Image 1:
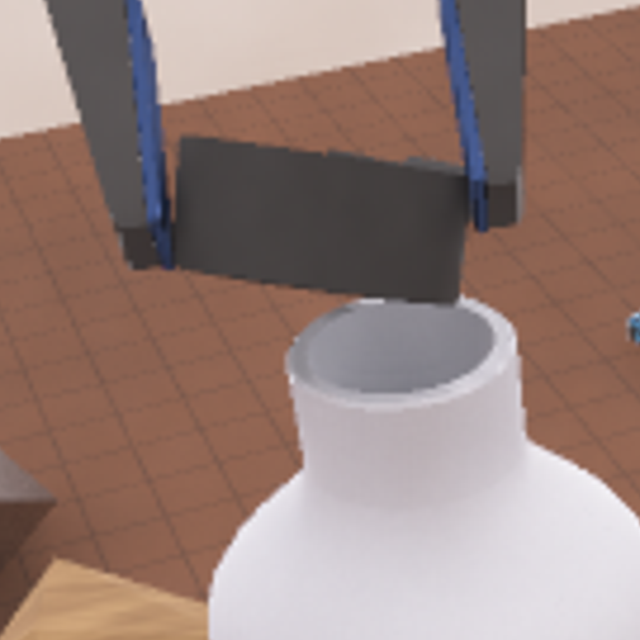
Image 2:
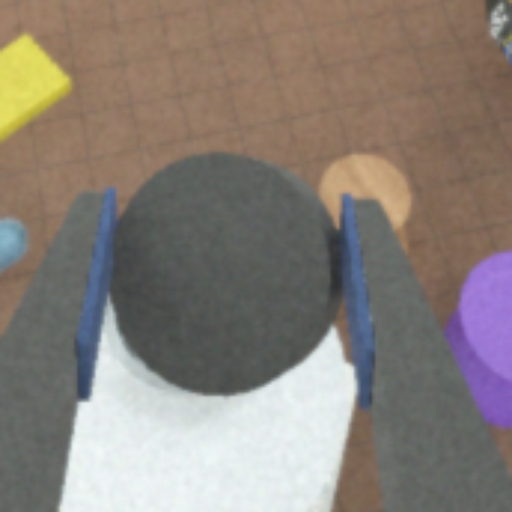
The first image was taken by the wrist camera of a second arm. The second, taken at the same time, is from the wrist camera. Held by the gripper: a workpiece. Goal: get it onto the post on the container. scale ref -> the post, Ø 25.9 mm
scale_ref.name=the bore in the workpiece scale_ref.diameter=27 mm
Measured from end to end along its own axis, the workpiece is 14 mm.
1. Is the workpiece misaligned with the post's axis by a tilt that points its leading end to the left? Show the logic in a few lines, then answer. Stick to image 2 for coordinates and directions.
Leading end at (240, 266)
10 mm back along its center line: (222, 269)
If it were straight, that would be at (241, 237)
The difference has a component of 19.2 px to the left
At about 7.22 px/mm, that's 19.2 / 7.22 = 2.7 mm
Its top leans asin(2.7 / 10) = 16° that way, so its leading end points to the right
Answer: no
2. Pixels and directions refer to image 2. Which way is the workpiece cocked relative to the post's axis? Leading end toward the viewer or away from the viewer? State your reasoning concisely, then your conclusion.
Leading end at (240, 266)
10 mm back along its center line: (222, 269)
If it were straight, that would be at (241, 237)
The difference has a component of 28.0 px toward the viewer
At about 7.02 px/mm, that's 28.0 / 7.02 = 4.0 mm
Its top leans asin(4.0 / 10) = 24° that way, so its leading end points away from the viewer
Answer: away
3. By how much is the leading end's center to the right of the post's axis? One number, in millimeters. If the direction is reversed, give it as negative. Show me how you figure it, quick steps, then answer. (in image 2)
Leading end at (240, 266), post at (184, 306)
Gap along the axis ≈ 9.8 mm
Pushed straight on, it lands at (239, 292)
Its miss has a component of 55.1 px to the right
Scale that way ≈ 6.57 px/mm
Offset = 55.1 / 6.57 = 8.4 mm
Answer: +8.4
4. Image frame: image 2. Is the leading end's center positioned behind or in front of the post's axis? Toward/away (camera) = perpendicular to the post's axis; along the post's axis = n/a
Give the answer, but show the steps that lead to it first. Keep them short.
Image 2: leading end at (240, 266), post at (184, 306)
Image 1: leading end at (315, 284), post at (401, 345)
Let g be the gap along the axis, d the offset away from image 2's camera, and s the offset to the right in image 2
s ≈ 8.4 mm
In image 2 it looks 4.8 mm out along the axis: 0.35 g + 0.93 d - 0.06 s = 4.8
In image 1 it looks 7.4 mm out along the axis: 0.87 g - 0.48 d - 0.02 s = 7.4
Solving: g = 9.8 mm, d = 2.0 mm
Answer: behind
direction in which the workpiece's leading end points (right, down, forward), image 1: [-0.14, 0.96, 0.22]
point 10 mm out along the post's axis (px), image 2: (182, 279)
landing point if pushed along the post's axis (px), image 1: (328, 364)
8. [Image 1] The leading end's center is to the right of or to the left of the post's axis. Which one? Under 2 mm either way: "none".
left
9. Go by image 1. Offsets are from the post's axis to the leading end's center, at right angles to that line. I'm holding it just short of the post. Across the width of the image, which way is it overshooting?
To the left.
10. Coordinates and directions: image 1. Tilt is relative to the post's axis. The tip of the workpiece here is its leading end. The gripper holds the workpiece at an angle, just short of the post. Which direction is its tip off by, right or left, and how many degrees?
Left, 15 degrees
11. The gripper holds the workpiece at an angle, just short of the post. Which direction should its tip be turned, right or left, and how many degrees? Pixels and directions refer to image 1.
Right, 15 degrees
